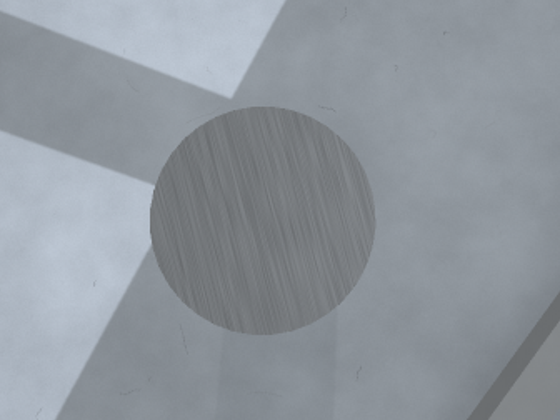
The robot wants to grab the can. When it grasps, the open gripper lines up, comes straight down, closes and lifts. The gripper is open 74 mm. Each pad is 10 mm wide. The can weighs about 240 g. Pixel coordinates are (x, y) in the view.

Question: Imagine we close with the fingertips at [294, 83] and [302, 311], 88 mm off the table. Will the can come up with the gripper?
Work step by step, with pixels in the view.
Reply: Way in: clear.
The fingers overlap it by 46 mm from their tips.
Width at the pads: 52 mm
Once gripped, the pads press on it about 5° from head-on.
Weight: about 240 g
Center of mass: [281, 190], 7 mm horizontally from the middle of where it's gripped
The pads can hold that.
Answer: Yes
